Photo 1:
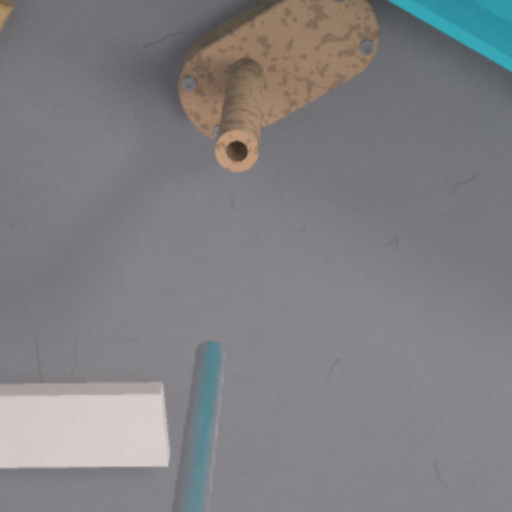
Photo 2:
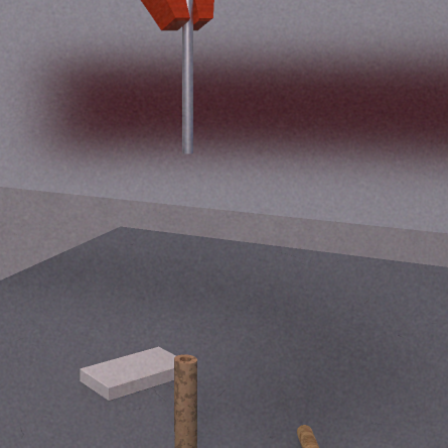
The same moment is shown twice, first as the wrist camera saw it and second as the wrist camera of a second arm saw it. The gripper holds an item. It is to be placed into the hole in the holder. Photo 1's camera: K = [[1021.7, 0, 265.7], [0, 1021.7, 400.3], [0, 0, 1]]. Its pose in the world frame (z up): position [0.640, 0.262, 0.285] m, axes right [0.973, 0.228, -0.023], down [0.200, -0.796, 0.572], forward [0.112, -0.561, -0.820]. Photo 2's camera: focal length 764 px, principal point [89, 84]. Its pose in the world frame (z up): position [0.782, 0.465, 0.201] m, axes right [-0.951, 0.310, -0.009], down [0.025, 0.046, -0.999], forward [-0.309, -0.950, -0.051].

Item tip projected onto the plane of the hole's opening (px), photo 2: [188, 361]
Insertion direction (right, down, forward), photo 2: [0.01, 1.00, 0.05]
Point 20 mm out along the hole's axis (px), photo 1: [232, 187]

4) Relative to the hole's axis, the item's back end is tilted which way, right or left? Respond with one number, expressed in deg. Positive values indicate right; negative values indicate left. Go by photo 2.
0
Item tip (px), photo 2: [187, 153]
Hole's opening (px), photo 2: [185, 359]
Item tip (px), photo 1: [210, 353]
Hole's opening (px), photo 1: [236, 151]
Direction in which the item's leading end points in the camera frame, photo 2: [0.01, 1.00, 0.05]
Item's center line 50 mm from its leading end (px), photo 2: [187, 31]
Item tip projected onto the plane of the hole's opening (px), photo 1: [237, 142]

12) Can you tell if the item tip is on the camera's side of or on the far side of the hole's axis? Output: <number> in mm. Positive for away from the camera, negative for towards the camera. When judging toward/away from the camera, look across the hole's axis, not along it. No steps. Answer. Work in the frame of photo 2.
-1.7

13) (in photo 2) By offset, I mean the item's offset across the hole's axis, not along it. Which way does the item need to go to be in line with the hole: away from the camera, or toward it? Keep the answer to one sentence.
It needs to go away from the camera.

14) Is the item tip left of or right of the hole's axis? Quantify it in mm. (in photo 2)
Right, 1.2 mm

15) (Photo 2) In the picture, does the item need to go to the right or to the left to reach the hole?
It needs to go to the left.
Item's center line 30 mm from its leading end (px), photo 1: [194, 481]

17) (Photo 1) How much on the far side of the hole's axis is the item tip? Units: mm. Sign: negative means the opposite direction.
-2.1

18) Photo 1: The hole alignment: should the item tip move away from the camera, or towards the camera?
Away
